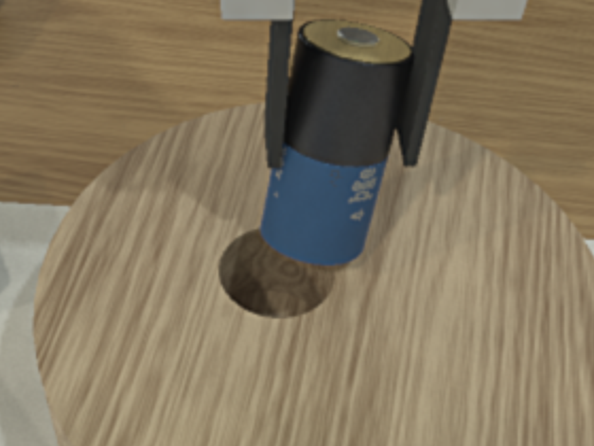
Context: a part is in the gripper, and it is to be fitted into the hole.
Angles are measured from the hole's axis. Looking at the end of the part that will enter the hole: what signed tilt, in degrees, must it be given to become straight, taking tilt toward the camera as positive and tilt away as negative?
-19.1°

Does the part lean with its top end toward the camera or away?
away

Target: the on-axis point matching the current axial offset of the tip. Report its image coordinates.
(278, 258)

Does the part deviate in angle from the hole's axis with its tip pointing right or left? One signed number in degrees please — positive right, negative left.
-5.1

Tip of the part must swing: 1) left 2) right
2

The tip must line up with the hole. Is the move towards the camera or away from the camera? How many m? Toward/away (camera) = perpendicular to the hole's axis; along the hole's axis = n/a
towards, 0.008 m

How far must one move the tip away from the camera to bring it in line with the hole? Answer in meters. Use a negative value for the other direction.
-0.008

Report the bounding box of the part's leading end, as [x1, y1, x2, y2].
[259, 209, 363, 266]

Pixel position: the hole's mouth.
(276, 270)

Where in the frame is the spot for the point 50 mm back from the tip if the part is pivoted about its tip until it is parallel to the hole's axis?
(333, 76)

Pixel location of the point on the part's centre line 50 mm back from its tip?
(357, 40)

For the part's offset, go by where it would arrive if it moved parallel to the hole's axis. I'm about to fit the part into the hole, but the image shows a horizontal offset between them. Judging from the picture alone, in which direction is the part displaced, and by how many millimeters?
Right, 8 mm.

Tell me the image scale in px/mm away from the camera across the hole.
3.2

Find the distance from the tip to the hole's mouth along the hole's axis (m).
0.005 m

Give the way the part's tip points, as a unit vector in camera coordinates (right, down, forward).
[-0.17, 0.81, 0.56]

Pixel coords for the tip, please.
(312, 236)

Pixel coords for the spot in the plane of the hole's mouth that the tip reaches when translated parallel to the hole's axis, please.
(310, 249)
